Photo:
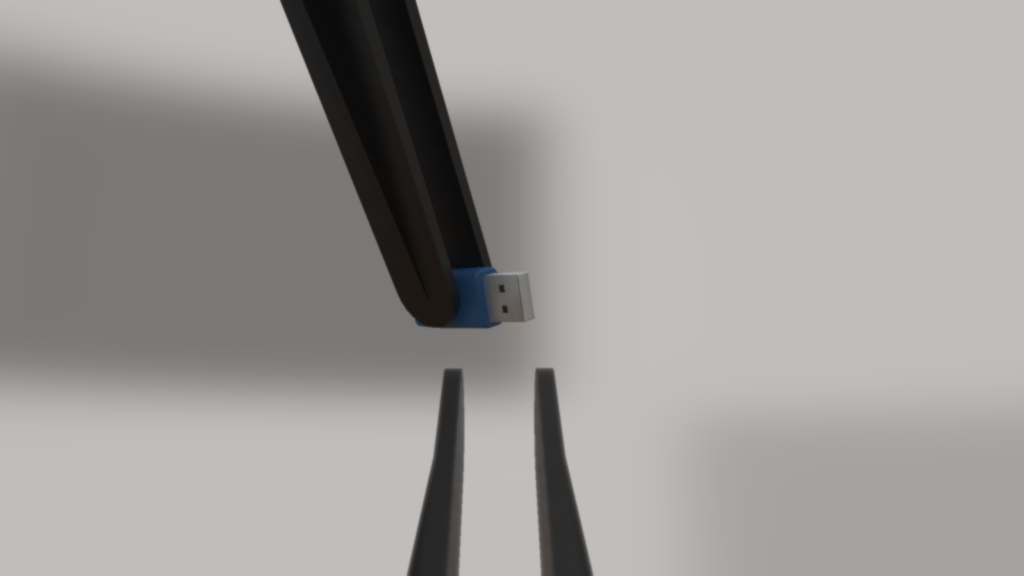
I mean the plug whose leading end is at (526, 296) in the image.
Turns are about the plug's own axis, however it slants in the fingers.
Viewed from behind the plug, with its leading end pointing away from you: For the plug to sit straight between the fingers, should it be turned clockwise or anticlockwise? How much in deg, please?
Clockwise, 14°
